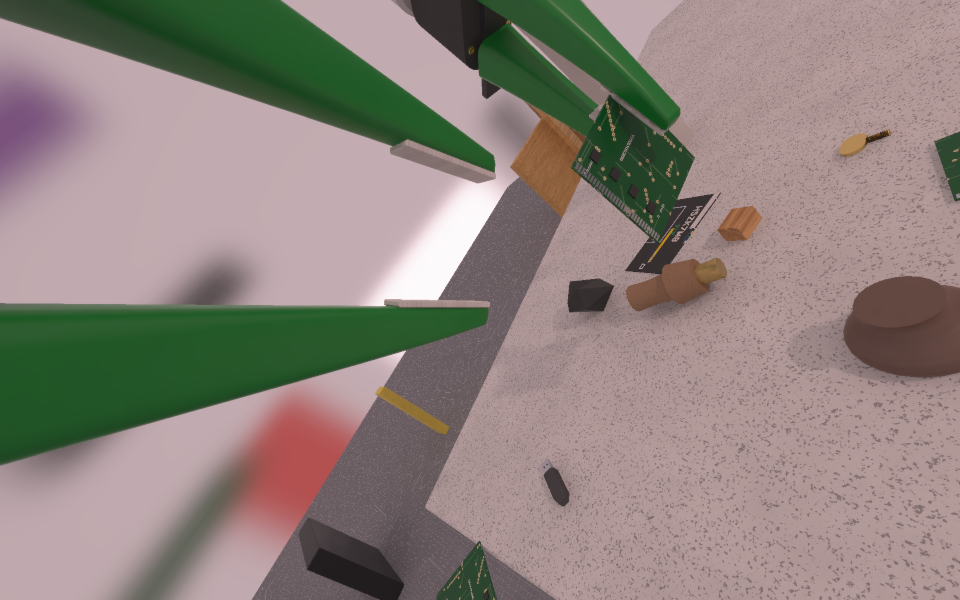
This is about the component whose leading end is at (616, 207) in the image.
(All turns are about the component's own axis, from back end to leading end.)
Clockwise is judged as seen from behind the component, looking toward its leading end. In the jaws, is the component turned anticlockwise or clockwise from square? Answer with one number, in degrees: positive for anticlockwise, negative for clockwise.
28

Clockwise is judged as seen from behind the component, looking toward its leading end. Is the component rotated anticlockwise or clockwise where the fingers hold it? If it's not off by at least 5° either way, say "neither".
Anticlockwise

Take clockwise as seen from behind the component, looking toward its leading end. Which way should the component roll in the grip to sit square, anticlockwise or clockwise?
Clockwise
